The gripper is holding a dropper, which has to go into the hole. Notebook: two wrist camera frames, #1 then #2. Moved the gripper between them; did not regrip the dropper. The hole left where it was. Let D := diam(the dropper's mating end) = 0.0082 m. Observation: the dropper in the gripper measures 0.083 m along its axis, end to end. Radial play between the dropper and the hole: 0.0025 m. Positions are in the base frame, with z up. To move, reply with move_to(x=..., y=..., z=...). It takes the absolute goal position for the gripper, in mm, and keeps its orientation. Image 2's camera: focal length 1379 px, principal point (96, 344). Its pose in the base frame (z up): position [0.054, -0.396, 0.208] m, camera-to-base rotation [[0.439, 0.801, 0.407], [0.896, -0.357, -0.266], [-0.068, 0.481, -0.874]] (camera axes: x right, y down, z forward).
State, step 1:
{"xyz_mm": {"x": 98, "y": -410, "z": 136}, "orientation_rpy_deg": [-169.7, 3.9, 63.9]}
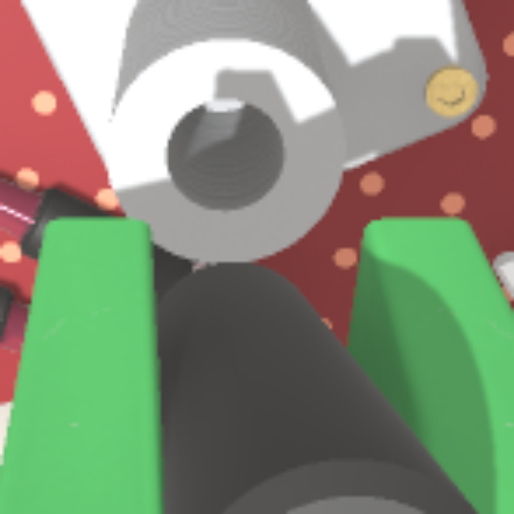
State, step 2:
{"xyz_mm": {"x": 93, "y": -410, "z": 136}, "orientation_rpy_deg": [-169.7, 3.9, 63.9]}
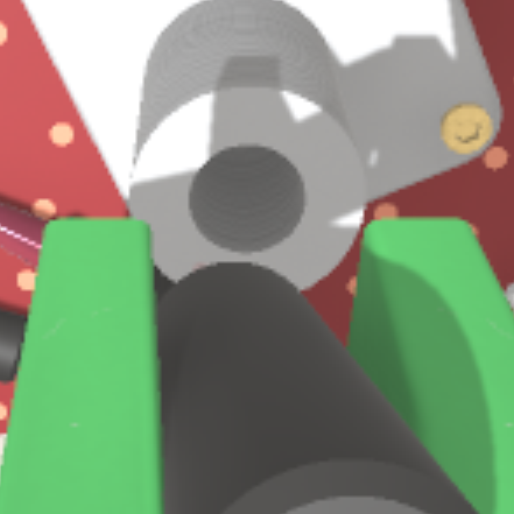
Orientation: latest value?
[-169.7, 3.9, 63.9]
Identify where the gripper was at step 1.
{"x": 98, "y": -410, "z": 136}
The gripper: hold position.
move_to(x=93, y=-410, z=136)
